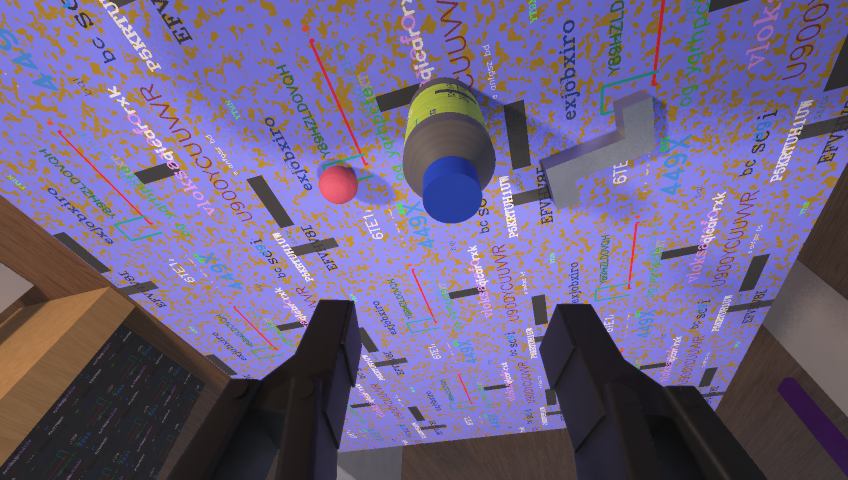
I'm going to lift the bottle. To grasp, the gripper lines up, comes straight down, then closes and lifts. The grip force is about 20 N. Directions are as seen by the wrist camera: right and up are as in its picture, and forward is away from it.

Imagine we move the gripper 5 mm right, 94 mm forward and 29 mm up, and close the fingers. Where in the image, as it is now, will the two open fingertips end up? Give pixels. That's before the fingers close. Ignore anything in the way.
(398, 236) and (498, 238)

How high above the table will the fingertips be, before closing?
91 mm

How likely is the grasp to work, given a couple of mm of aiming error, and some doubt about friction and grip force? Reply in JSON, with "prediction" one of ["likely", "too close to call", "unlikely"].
{"prediction": "unlikely"}

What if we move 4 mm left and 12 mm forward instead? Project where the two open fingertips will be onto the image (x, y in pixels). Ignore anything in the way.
(352, 315) and (522, 318)

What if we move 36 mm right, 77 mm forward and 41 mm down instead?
(451, 363) and (561, 365)

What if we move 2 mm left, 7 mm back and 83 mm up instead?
(348, 51) and (550, 55)

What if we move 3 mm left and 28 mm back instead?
(323, 353) and (575, 357)
